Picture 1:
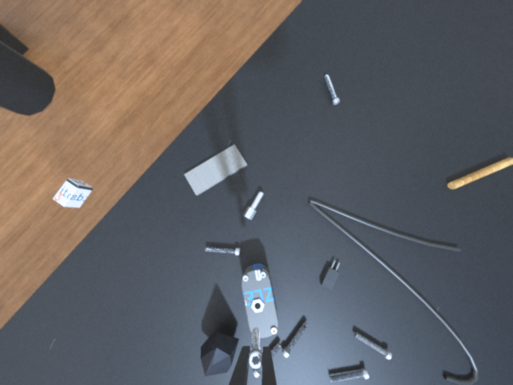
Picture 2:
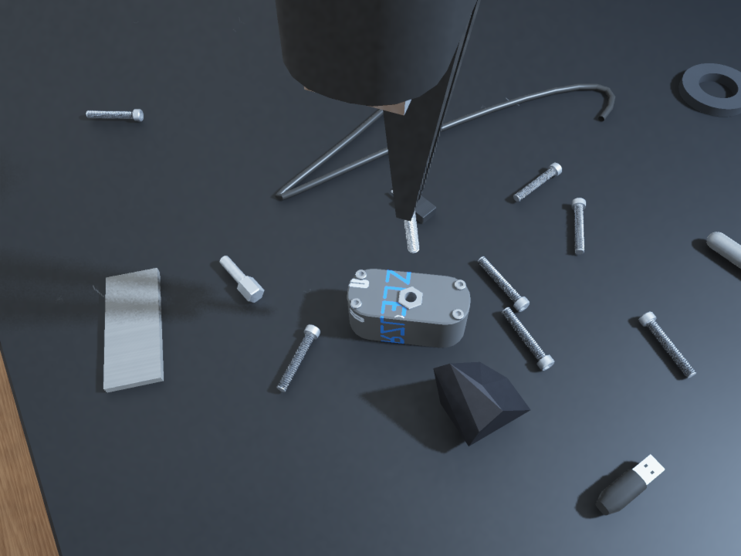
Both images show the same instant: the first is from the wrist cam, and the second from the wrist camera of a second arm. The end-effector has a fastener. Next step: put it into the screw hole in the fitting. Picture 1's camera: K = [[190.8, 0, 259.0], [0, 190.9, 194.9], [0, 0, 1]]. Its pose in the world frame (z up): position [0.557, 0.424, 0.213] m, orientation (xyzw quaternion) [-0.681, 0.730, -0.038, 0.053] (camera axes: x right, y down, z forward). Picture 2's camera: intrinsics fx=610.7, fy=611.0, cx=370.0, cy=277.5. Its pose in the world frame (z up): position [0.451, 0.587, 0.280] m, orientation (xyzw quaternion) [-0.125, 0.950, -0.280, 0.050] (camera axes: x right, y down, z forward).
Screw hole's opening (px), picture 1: (257, 306)
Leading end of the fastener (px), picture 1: (255, 331)
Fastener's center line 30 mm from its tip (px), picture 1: (255, 354)
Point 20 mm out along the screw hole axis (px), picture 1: (256, 316)
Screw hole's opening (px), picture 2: (410, 297)
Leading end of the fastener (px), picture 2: (413, 249)
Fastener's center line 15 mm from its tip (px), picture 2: (410, 225)
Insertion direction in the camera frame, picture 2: [0.02, 0.55, 0.84]
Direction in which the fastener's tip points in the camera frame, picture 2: [0.13, 0.61, 0.78]
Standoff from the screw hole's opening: 39.7 mm
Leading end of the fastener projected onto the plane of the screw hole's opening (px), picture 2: (410, 297)
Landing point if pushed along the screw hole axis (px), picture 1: (257, 306)

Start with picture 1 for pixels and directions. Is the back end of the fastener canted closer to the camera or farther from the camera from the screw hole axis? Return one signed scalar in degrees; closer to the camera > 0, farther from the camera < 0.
8
